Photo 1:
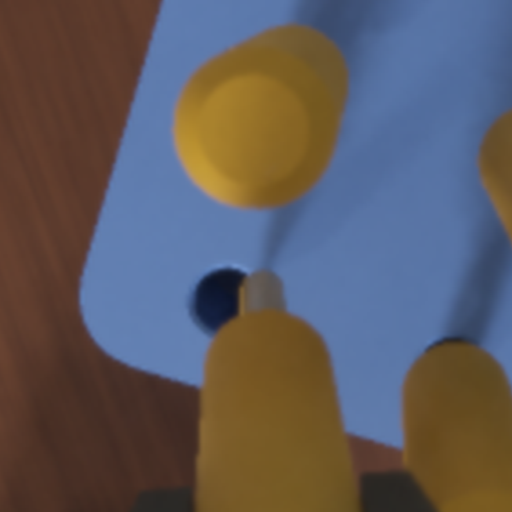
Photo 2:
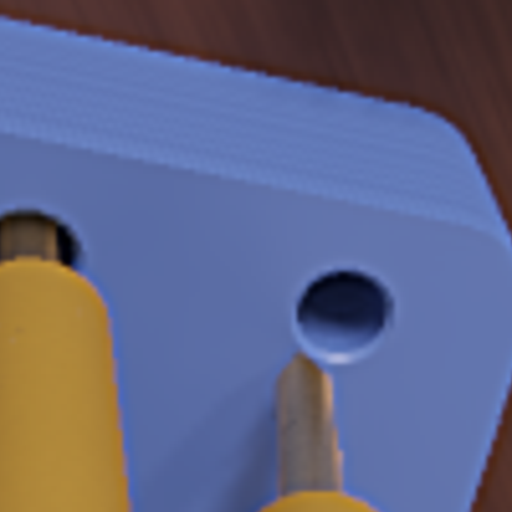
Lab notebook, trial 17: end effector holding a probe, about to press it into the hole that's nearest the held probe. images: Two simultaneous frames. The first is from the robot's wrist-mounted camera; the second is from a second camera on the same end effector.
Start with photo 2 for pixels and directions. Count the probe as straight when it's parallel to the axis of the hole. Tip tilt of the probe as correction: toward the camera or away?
As correction, the tip should be tilted 5° toward the camera.

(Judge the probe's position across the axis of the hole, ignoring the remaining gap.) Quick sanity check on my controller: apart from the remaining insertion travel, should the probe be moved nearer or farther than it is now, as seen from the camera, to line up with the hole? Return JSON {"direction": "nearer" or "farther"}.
{"direction": "nearer"}

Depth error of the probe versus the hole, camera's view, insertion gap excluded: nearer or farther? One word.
farther

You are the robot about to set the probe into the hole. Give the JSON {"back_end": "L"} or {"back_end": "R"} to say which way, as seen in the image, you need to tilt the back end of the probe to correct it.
{"back_end": "R"}

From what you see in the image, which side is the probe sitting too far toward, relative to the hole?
The left

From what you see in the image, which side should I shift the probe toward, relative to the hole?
The right
